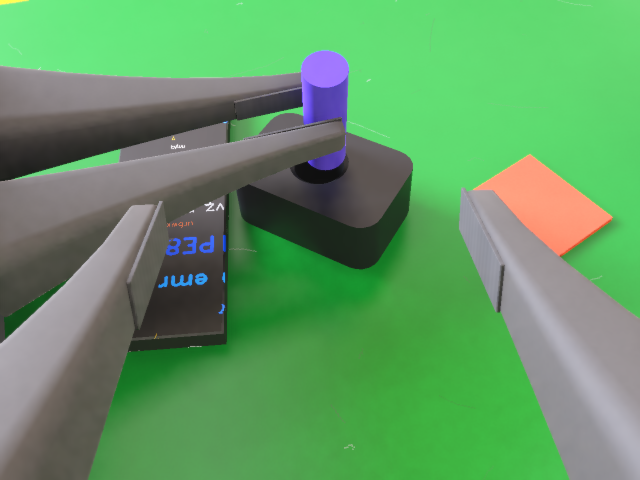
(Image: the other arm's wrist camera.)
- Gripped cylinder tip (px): (325, 153)
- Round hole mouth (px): (319, 162)
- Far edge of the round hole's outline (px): (318, 144)
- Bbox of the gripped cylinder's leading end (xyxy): [305, 136, 345, 170]
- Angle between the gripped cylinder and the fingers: 90 degrees
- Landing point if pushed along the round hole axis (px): (325, 156)
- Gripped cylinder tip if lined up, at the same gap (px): (318, 159)
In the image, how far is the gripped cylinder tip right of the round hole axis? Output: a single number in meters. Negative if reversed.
0.002
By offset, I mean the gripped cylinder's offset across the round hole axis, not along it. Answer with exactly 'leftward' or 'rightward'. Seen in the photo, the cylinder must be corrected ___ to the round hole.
leftward
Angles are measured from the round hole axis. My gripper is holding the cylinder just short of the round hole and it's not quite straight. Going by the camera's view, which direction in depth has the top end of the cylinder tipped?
Toward the camera
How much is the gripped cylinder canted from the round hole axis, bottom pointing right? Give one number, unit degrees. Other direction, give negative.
-1
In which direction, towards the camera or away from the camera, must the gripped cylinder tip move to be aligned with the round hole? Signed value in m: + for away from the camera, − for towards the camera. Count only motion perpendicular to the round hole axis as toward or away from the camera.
-0.003
